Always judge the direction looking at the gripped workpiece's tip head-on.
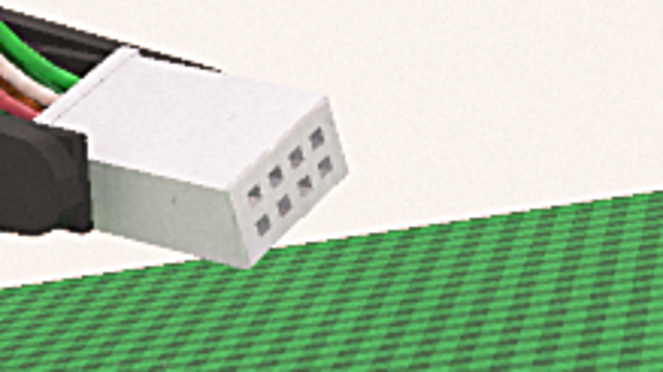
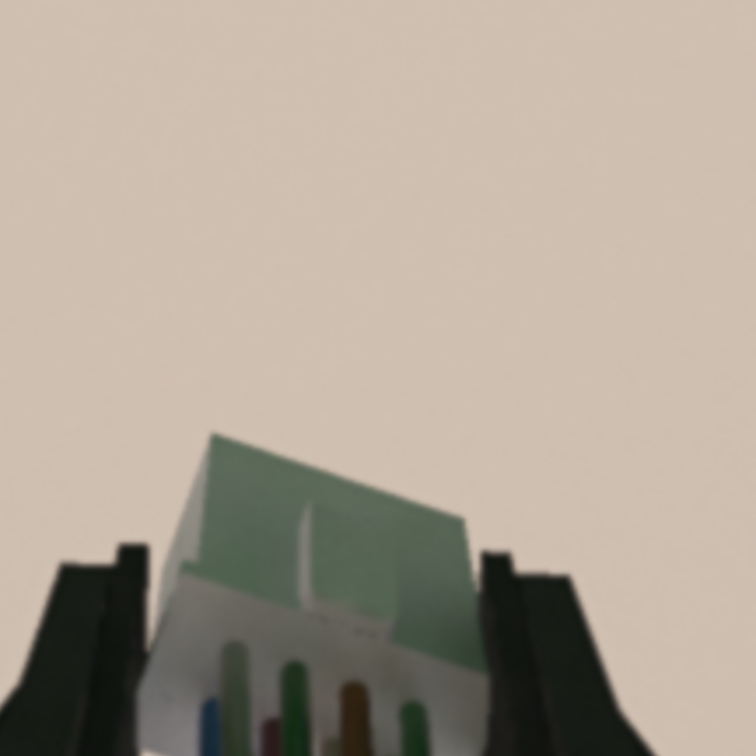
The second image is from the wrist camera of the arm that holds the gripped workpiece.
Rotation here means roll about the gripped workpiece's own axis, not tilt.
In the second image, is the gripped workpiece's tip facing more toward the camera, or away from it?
Away

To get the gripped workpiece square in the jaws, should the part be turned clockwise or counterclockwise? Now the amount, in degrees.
18° clockwise

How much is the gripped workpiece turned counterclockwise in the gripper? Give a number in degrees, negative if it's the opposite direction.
18
